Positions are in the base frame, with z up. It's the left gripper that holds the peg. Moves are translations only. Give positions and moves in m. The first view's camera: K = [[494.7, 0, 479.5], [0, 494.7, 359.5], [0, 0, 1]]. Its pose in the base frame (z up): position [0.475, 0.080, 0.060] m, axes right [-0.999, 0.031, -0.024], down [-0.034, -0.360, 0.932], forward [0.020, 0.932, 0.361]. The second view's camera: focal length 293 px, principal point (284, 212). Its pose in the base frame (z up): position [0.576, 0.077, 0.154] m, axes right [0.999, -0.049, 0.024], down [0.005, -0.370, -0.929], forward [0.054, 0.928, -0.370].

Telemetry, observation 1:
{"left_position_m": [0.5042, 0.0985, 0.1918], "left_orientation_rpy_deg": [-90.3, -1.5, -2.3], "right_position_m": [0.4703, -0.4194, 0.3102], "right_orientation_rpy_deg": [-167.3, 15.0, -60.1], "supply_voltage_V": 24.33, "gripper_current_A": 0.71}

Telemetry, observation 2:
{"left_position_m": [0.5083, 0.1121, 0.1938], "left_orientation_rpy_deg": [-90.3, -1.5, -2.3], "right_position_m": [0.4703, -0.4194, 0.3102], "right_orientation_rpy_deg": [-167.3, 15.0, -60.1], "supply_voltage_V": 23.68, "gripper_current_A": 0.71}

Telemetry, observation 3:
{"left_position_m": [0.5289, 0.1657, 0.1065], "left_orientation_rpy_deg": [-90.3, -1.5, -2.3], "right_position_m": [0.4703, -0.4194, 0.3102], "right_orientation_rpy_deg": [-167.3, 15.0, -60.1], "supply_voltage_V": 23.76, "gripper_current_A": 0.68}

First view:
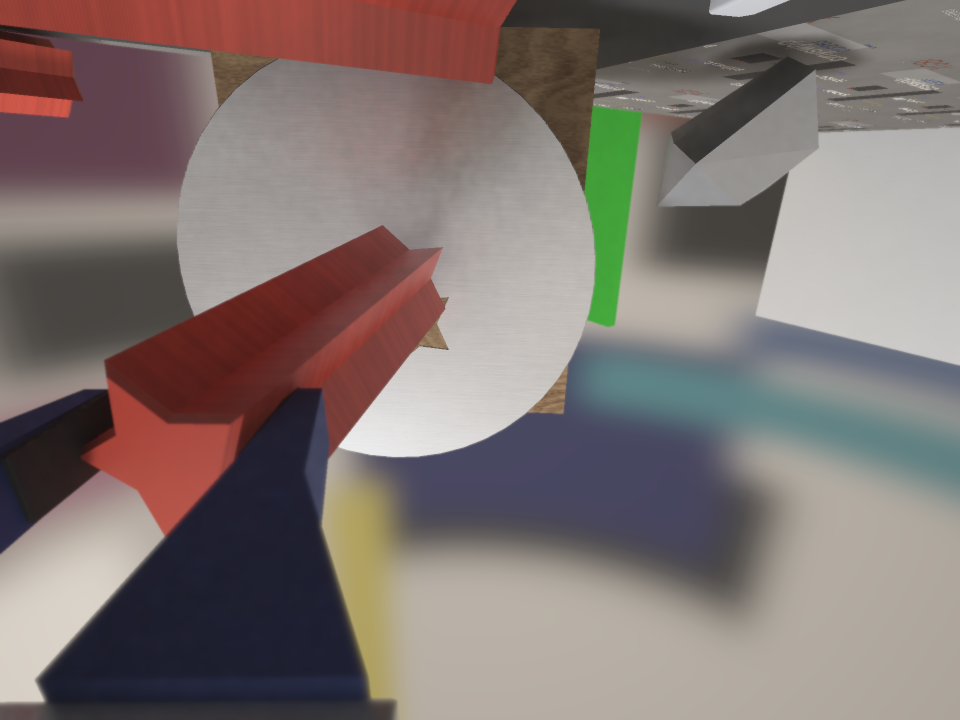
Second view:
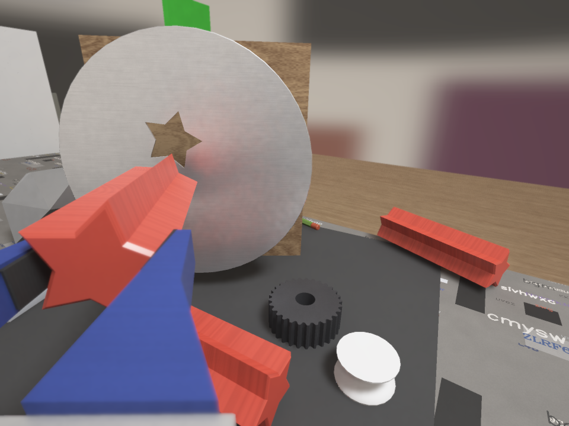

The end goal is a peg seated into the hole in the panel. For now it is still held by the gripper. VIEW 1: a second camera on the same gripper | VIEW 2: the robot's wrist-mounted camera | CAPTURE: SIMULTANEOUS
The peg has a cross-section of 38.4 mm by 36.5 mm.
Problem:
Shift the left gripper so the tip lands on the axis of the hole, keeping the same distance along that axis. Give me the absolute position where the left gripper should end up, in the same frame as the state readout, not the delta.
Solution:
[0.5299, 0.1657, 0.1312]
